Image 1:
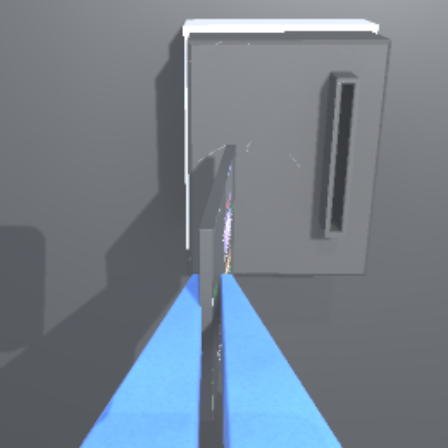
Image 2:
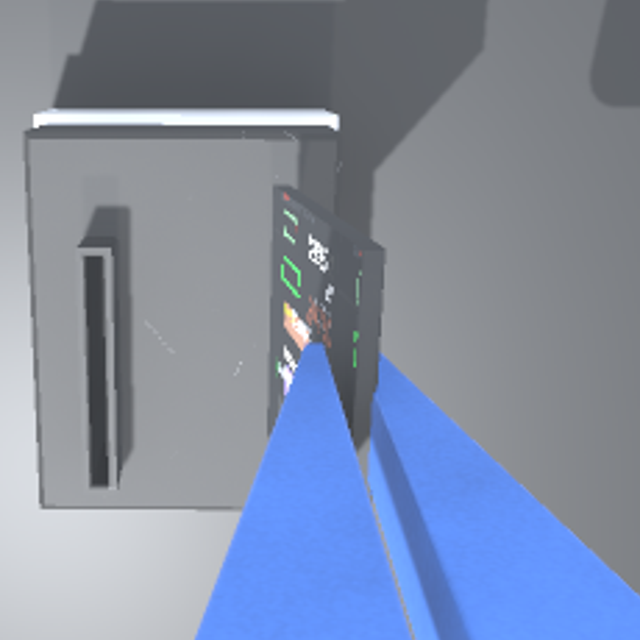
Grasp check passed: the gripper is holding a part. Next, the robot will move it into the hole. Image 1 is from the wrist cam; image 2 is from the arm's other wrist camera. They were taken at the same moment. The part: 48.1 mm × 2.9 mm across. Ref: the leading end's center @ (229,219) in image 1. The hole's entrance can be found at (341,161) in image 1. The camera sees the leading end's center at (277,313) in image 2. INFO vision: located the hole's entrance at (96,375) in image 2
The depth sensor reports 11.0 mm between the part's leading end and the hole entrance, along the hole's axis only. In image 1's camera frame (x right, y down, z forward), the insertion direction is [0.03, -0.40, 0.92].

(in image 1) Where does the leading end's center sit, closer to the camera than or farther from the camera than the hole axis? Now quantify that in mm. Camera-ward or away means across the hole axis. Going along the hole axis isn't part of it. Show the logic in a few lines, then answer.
Image 1: leading end at (229,219), hole at (341,161)
Image 2: leading end at (277,313), hole at (96,375)
Let g be the gap along the axis, d the offset away from image 1's camera, and s the offset to the right in image 1
s ≈ -38.9 mm
In image 1 it looks -3.7 mm out along the axis: 0.33 g + 0.91 d + 0.26 s = -3.7
In image 2 it looks -22.8 mm out along the axis: 0.3 g - 0.73 d + 0.61 s = -22.8
Solving: g = 10.8 mm, d = 3.1 mm
Final answer: Farther, 3.1 mm

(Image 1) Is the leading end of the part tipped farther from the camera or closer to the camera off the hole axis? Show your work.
Leading end at (229,219)
50 mm back along its center line: (214,291)
If it were straight, that would be at (234,292)
The difference has a component of 6.4 px closer to the camera
At about 3.67 px/mm, that's 6.4 / 3.67 = 1.7 mm
Its back end leans asin(1.7 / 50) = 2° that way, so its leading end points farther from the camera
Final answer: Farther

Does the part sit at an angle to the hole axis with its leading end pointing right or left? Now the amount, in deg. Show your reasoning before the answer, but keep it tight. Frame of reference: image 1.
Leading end at (229,219)
50 mm back along its center line: (214,291)
If it were straight, that would be at (234,292)
The difference has a component of 18.3 px left
At about 4.03 px/mm, that's 18.3 / 4.03 = 4.5 mm
Its back end leans asin(4.5 / 50) = 5° that way, so its leading end points right
Final answer: Right, 5°

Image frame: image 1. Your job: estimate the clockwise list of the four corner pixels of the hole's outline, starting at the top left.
(342,84), (354,84), (341,232), (330,232)

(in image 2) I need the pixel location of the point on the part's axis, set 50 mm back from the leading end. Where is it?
(331,391)

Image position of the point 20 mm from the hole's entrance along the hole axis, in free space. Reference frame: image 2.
(85,405)

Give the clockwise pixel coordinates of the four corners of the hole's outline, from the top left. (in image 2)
(84,256), (102,256), (108,486), (91,486)

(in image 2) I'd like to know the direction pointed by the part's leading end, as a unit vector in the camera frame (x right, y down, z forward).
[-0.09, -0.30, 0.95]

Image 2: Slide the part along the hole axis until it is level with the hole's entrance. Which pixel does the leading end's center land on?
(274,301)

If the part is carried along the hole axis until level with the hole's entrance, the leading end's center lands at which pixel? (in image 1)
(229,207)
